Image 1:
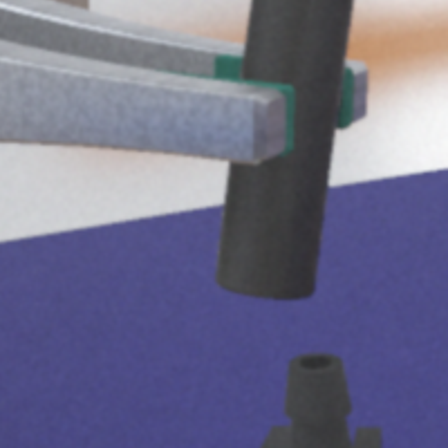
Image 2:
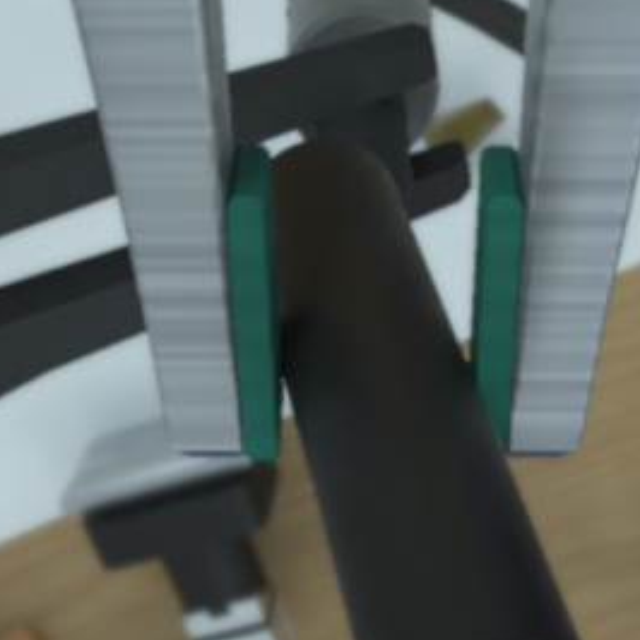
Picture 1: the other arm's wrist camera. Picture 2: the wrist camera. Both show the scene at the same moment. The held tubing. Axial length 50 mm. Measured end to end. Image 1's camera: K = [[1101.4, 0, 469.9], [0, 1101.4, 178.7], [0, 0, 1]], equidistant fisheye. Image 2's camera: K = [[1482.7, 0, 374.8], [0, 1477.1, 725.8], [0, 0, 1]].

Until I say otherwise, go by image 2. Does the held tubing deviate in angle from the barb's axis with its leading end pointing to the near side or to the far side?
Near side

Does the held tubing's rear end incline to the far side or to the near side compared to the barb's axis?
Far side

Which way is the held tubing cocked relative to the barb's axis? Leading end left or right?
Left

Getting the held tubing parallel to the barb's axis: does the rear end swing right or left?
Left

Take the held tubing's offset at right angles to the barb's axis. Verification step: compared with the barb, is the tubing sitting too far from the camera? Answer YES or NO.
NO

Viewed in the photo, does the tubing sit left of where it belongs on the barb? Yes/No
Yes
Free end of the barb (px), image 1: [315, 362]
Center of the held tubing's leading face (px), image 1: [264, 288]
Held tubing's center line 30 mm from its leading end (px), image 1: [300, 13]
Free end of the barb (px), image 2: [364, 211]
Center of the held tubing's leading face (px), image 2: [320, 211]
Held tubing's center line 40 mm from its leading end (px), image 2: [448, 594]
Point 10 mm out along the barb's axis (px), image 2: [366, 270]
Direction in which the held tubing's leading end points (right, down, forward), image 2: [-0.19, -0.74, 0.65]
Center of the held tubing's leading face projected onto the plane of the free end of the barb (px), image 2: [321, 157]
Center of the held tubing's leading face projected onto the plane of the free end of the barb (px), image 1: [269, 367]

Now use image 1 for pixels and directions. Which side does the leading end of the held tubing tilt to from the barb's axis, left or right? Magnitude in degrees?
Left, 10°

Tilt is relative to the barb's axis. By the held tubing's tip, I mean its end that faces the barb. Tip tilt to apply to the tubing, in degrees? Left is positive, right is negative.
-10°
